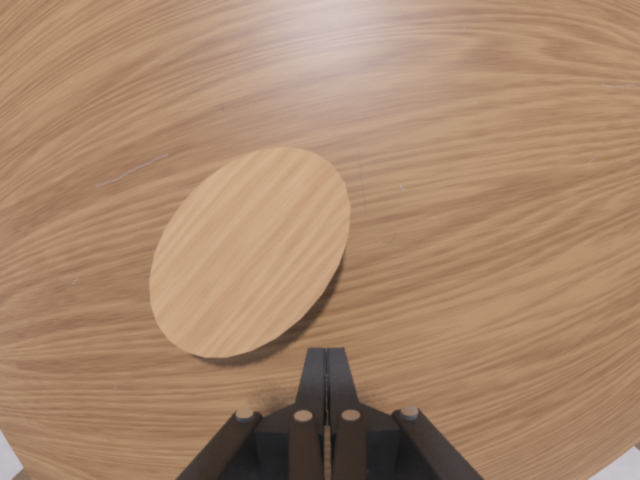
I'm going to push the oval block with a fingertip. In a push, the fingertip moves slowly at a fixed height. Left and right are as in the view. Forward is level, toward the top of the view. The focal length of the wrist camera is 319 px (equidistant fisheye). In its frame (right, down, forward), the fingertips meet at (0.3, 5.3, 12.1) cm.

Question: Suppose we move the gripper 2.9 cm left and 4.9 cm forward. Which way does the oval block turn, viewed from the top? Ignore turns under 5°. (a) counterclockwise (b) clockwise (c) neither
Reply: c
